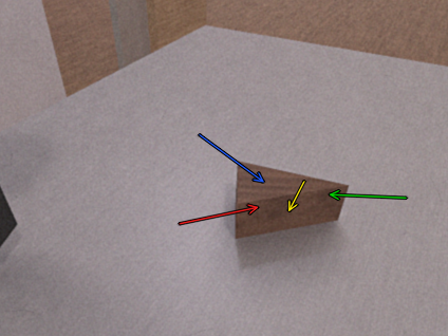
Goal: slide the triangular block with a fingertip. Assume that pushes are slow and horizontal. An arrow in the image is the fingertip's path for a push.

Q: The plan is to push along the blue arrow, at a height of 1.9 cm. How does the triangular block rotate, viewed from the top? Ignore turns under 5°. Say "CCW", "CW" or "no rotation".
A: CCW
